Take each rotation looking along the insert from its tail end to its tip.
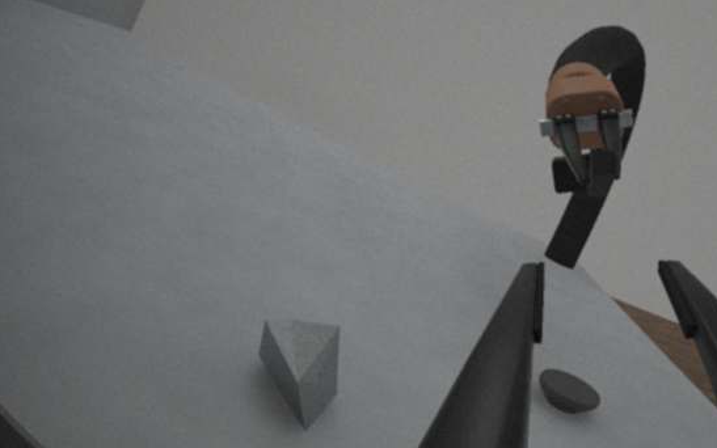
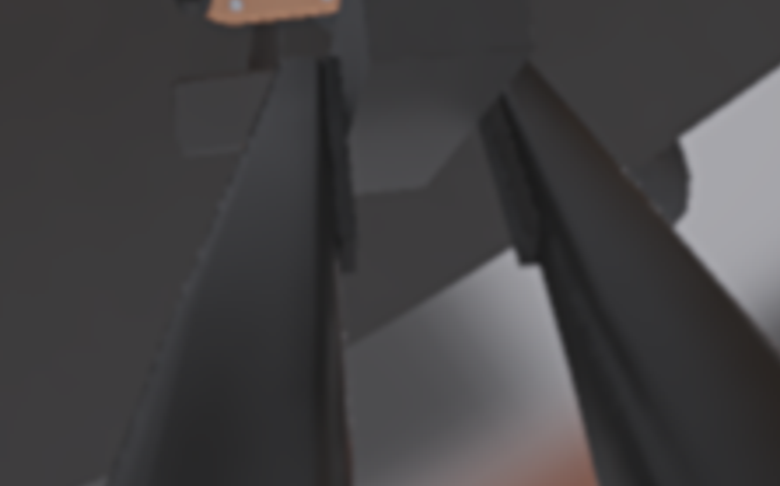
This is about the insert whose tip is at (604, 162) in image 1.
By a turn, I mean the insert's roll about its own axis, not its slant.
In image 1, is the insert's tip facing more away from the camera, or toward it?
toward
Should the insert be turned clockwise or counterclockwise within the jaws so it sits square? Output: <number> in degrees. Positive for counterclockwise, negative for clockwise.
-4.5
